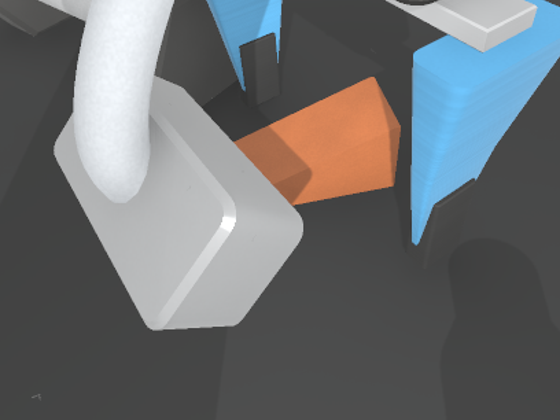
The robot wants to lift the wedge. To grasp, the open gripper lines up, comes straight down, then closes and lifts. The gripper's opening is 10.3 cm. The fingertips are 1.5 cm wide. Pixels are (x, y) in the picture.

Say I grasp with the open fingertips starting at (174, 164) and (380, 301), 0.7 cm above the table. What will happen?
It slips out of the fingers as they lift.
